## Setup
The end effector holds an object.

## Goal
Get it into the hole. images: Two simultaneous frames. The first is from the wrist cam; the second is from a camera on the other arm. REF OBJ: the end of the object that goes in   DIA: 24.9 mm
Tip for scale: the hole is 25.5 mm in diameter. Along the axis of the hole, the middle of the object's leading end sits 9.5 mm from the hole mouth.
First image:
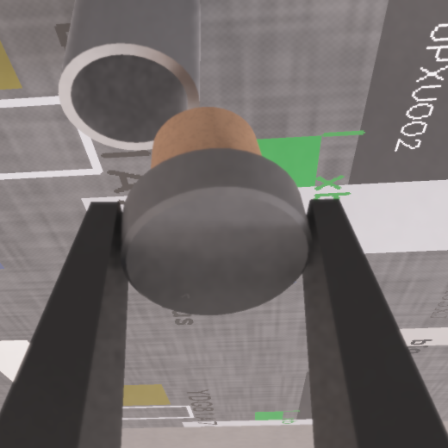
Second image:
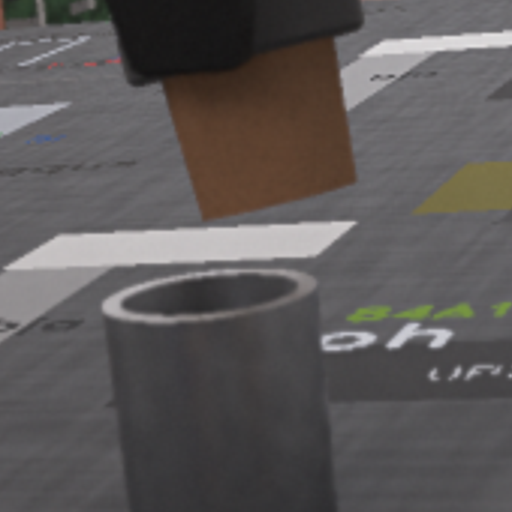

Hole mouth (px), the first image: [129, 102]
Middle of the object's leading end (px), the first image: [204, 151]
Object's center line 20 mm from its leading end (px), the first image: [212, 216]
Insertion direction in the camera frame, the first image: [0.00, -0.86, 0.51]
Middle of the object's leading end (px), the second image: [279, 201]
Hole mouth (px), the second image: [209, 294]
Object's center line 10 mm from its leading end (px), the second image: [263, 131]
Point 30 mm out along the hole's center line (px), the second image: [184, 75]
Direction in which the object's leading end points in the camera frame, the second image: [0.24, 0.93, 0.29]
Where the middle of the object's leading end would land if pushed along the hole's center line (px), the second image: [286, 266]
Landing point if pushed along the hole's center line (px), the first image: [204, 120]
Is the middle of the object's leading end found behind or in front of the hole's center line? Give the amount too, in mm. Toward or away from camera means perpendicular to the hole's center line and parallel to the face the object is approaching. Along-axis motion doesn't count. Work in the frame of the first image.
3.8 mm behind
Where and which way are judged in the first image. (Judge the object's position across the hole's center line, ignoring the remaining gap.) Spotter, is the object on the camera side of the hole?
No
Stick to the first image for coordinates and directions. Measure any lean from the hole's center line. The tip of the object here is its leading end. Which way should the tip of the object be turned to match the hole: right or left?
Right
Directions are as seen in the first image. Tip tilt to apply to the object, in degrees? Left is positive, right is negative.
-3°
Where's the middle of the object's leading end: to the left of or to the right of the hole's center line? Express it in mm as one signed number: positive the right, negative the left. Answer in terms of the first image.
+16.9
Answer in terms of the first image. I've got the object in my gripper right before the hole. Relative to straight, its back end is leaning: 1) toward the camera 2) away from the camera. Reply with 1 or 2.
1
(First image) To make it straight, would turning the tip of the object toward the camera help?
Yes
